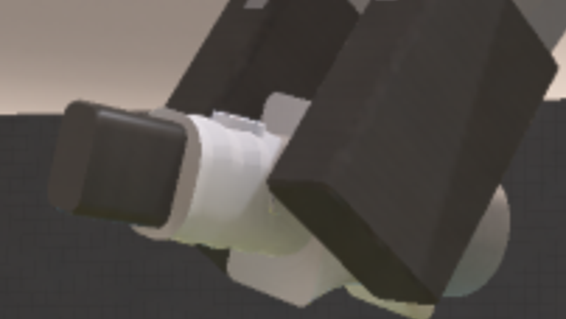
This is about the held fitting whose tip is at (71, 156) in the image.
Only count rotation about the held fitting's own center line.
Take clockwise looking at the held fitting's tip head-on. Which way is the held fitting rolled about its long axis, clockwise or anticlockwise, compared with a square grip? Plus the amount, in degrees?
clockwise, 9.9°
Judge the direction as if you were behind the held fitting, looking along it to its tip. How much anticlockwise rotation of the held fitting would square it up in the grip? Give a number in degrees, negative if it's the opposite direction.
-9.9
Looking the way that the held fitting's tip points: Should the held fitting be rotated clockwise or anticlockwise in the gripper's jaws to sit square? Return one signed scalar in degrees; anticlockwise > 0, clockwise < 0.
-9.9
